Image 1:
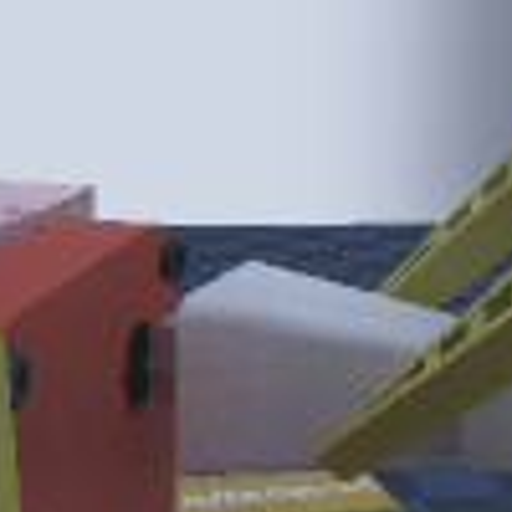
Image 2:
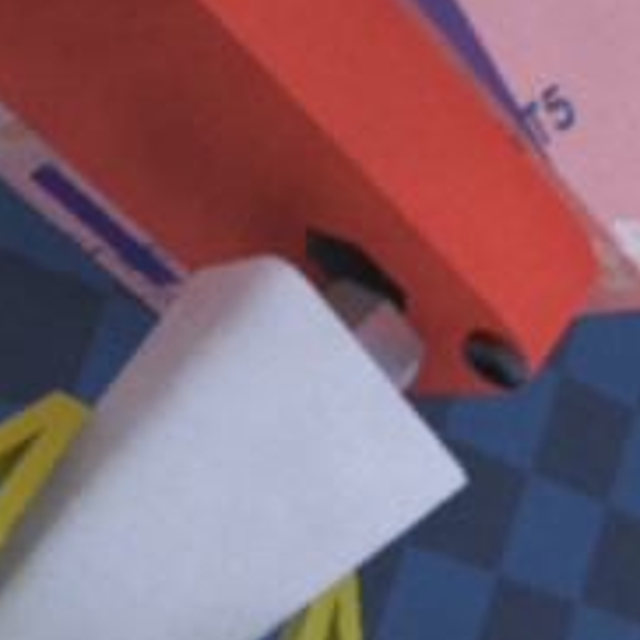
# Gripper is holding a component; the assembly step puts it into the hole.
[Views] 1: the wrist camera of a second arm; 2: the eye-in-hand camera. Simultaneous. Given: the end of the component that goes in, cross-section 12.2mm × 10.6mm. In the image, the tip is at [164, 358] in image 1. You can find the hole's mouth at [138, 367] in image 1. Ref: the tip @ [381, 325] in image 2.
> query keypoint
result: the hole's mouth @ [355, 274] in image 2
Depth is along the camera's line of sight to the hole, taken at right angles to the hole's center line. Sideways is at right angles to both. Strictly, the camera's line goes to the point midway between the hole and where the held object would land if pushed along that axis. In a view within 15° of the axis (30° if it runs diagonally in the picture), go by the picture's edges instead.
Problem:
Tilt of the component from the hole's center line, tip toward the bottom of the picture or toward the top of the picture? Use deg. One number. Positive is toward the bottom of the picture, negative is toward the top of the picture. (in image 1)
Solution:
-2
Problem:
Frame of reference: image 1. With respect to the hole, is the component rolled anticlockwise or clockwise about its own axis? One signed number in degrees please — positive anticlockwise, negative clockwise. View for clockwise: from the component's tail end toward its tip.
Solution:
-1
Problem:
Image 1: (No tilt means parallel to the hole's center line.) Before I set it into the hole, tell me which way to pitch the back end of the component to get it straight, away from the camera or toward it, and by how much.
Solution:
Away from the camera by 7°
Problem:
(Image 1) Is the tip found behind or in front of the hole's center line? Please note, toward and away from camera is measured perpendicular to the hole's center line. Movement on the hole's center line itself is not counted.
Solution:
behind
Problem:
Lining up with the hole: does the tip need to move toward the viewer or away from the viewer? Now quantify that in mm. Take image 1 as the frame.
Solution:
5.0 mm toward
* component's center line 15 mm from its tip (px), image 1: [274, 370]
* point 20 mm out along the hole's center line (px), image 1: [294, 379]
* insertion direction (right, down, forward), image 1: [-0.98, -0.05, 0.20]
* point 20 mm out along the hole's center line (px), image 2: [227, 436]
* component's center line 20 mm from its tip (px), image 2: [237, 469]
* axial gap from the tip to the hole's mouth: 1.8 mm
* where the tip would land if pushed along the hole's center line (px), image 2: [392, 311]
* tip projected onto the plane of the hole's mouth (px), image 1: [150, 357]
